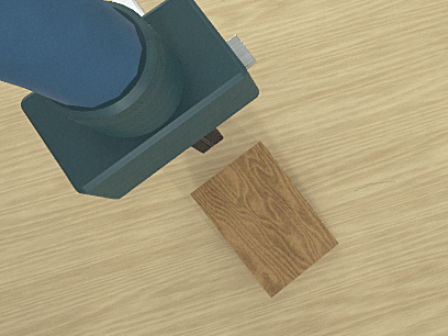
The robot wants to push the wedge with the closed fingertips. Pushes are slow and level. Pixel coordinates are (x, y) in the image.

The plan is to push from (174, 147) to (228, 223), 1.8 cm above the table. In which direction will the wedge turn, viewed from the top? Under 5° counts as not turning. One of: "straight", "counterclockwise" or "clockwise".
counterclockwise
